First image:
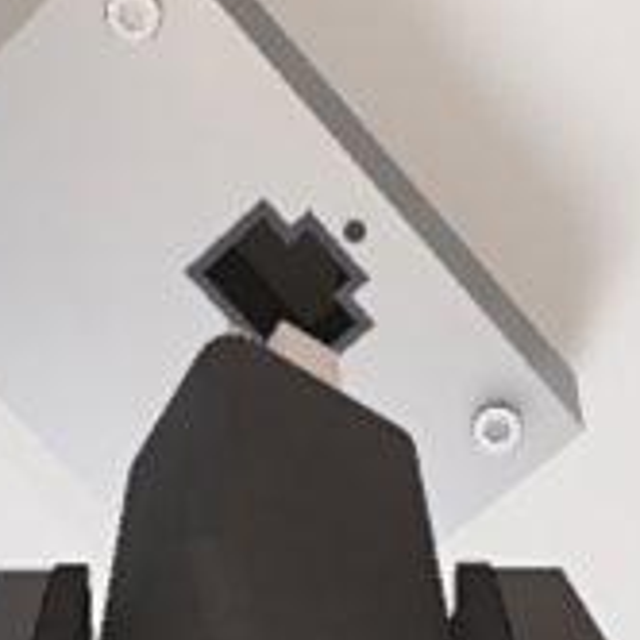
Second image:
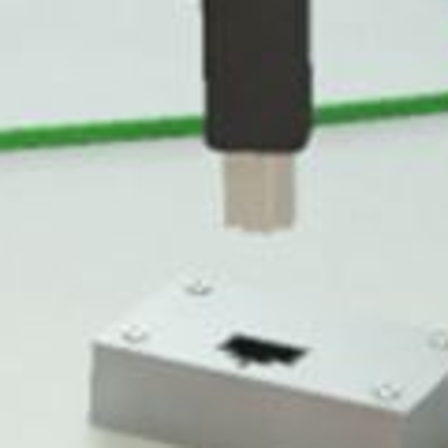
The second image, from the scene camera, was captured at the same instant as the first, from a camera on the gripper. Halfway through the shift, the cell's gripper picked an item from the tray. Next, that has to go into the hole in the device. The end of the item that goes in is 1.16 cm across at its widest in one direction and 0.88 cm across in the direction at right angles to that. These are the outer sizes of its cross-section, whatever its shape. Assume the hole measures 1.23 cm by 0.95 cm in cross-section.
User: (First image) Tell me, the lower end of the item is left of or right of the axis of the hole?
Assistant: right
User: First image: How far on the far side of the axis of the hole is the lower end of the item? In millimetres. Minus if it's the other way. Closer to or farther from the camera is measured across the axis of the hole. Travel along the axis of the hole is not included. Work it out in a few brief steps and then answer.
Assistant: The first image: tip at (272, 397), hole at (280, 297)
The second image: tip at (260, 222), hole at (262, 349)
Let g be the gap along the axis, d the offset away from the first image's camera, and s the offset to the right in the first image
s ≈ 1.6 mm
In the first image it looks 7.2 mm out along the axis: 0.28 g + 0.96 d - 0.02 s = 7.2
In the second image it looks 21.6 mm out along the axis: 0.93 g + 0.37 d - 0.07 s = 21.6
Solving: g = 23.0 mm, d = 0.8 mm
So: +0.8
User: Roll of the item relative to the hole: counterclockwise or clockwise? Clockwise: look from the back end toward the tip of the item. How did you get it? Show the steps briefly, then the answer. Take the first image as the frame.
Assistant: Across its tip, its midline runs from (206, 358) to (336, 435)
Matched to the hole, that would run from (220, 342) to (322, 450)
So it's rolled about 16° counterclockwise
So: counterclockwise
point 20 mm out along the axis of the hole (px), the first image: (258, 368)
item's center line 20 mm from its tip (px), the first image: (272, 492)
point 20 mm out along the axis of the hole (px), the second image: (270, 240)
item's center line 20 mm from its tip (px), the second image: (258, 112)
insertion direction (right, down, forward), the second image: [-0.01, 0.95, 0.31]
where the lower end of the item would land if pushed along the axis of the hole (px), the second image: (252, 347)
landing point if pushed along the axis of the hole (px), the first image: (294, 312)
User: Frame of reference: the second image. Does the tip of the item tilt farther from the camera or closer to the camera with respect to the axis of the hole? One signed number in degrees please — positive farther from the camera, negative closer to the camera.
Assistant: +2
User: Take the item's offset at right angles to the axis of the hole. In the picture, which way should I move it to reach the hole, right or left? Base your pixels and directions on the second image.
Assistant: right
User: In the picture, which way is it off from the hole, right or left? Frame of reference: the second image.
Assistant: left
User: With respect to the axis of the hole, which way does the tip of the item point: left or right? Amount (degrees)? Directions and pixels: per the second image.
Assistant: 5 degrees right
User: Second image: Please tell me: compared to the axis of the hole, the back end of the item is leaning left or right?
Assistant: left
